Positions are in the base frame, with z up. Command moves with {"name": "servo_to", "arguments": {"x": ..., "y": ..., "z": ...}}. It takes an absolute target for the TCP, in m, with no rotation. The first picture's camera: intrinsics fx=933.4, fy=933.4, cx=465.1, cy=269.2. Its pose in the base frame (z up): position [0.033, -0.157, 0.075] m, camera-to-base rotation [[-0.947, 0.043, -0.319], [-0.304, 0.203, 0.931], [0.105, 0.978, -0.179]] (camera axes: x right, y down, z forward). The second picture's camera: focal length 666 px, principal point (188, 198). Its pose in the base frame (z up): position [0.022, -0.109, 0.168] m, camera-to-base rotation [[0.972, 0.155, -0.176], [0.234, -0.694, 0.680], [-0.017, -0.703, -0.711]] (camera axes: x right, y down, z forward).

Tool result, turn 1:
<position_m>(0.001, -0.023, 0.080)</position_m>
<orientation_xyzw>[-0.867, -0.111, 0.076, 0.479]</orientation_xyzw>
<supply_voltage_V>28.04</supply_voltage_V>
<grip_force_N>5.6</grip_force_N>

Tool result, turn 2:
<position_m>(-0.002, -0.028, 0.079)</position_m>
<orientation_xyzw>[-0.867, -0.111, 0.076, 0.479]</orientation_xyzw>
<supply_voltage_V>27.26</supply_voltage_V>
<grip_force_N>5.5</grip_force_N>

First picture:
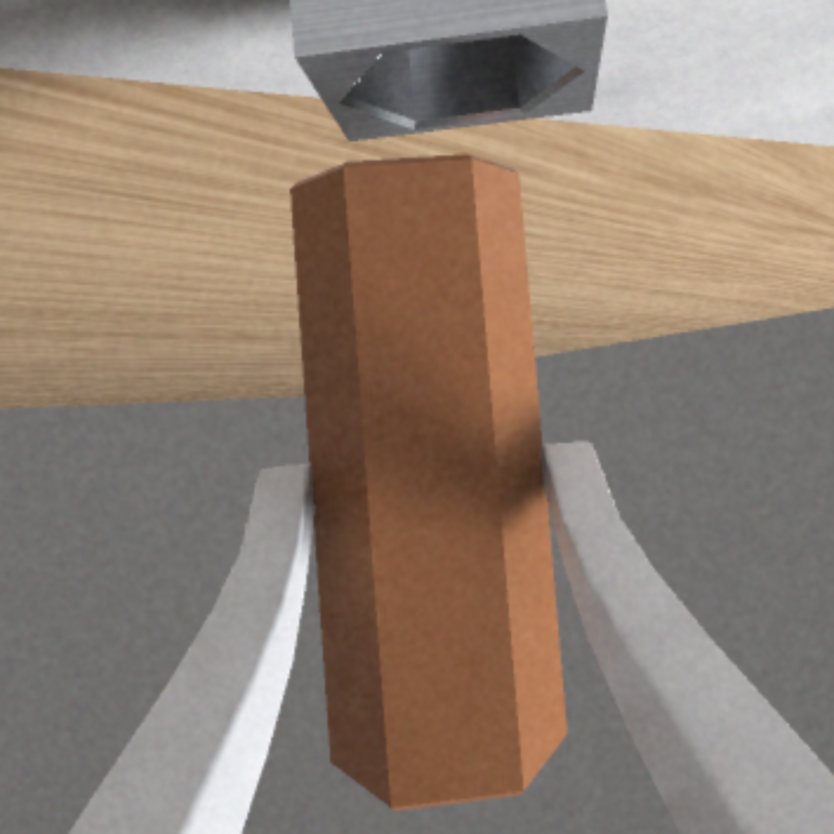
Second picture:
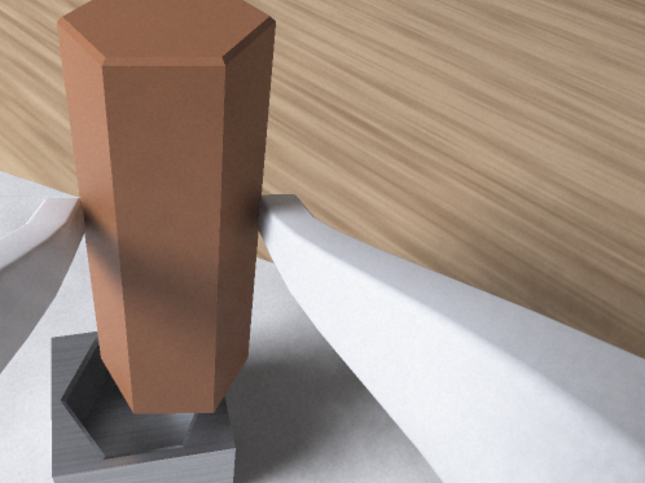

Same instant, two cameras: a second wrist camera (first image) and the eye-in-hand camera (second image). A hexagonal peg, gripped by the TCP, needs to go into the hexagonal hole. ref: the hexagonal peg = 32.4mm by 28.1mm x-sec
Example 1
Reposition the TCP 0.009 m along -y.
{"name": "servo_to", "arguments": {"x": -0.002, "y": -0.037, "z": 0.079}}
